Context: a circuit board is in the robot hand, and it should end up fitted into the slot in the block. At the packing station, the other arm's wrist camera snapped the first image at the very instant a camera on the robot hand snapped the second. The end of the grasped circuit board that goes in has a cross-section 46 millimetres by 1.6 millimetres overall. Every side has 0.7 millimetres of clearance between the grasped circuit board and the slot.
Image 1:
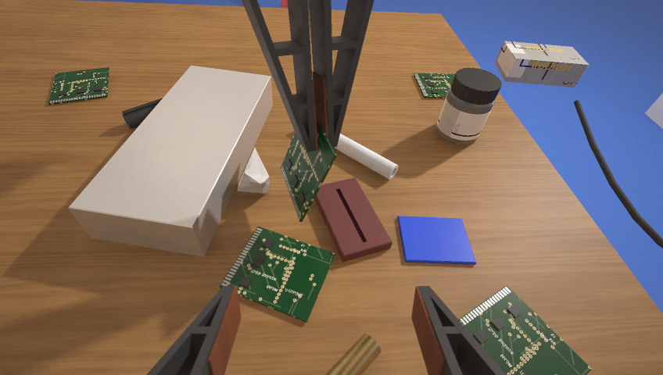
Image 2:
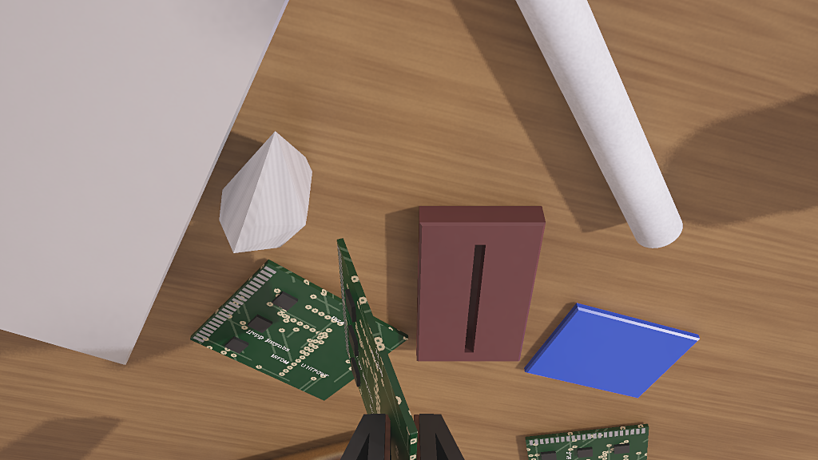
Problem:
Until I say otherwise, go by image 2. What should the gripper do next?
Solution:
Tilt the circuit board's back end 19 degrees left and 3 degrees towards the camera, pivoting on its leading end. Move the circuit board 36.0 mm right and 17.6 mm away from the camera. Then slide it straight in.
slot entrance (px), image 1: (350, 213)
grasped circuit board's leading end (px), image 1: (290, 193)
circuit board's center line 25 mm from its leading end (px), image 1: (303, 165)
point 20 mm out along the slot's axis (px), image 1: (354, 193)
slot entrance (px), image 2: (474, 302)
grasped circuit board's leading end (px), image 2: (344, 299)
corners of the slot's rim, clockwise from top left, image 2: (475, 244), (485, 244), (473, 352), (464, 352)
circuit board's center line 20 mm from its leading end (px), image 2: (366, 359)
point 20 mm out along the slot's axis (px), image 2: (479, 358)
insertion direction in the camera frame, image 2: [0.00, -0.67, 0.74]
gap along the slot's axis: 13.6 mm
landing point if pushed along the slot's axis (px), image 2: (347, 262)
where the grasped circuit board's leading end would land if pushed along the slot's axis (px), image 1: (290, 207)

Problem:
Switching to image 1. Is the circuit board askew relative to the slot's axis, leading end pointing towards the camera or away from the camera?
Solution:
towards
